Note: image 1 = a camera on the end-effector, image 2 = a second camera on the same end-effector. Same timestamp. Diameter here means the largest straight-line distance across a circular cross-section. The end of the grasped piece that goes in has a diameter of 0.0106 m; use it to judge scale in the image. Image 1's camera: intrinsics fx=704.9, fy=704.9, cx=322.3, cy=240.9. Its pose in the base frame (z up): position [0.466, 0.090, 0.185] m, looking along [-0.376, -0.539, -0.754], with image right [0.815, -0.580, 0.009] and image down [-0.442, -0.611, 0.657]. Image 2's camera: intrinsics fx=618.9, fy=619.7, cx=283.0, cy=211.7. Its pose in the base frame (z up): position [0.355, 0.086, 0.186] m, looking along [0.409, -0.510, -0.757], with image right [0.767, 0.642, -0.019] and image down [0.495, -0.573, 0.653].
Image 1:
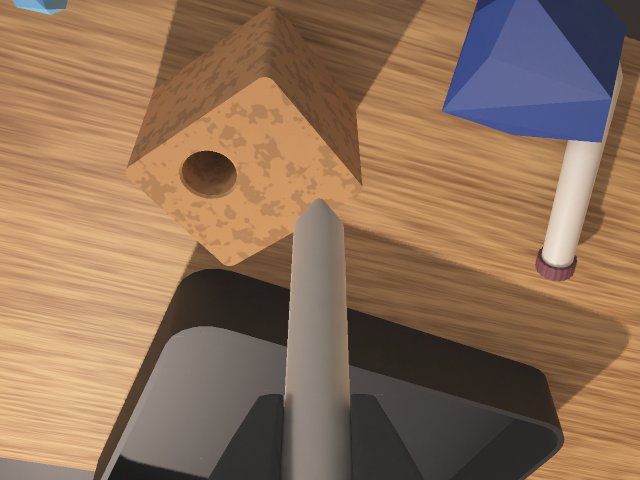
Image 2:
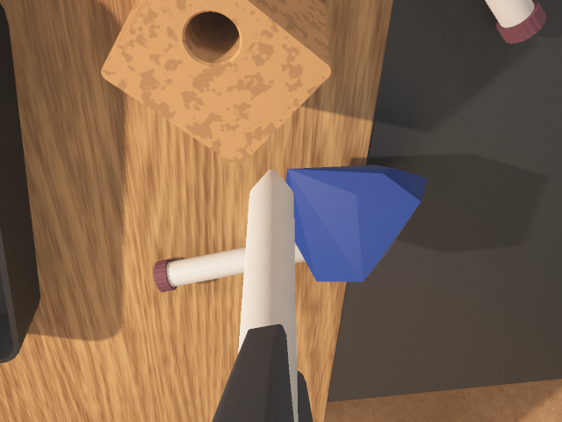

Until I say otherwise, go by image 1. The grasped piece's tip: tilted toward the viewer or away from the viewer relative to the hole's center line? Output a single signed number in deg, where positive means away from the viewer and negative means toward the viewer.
1.1
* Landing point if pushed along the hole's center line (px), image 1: (318, 144)
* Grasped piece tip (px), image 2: (272, 173)
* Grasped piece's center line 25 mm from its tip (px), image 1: (318, 281)

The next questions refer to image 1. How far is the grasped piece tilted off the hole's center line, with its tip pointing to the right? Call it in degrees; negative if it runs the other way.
0.7
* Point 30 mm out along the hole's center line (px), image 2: (197, 101)
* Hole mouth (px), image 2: (212, 39)
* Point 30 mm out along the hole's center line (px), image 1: (193, 254)
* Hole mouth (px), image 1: (209, 175)
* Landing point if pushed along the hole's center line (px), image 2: (274, 123)
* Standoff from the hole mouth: 23.1 mm
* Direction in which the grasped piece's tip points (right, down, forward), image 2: [0.00, -0.64, 0.77]
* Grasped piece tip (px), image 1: (319, 203)

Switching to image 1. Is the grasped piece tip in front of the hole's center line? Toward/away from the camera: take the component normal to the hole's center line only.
Yes

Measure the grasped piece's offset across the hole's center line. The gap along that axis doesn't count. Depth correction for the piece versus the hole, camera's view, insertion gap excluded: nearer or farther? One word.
farther
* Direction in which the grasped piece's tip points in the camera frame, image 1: [0.00, -0.64, 0.77]

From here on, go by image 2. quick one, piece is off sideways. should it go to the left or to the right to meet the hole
to the left

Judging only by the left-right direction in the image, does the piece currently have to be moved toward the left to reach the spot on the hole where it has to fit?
Yes
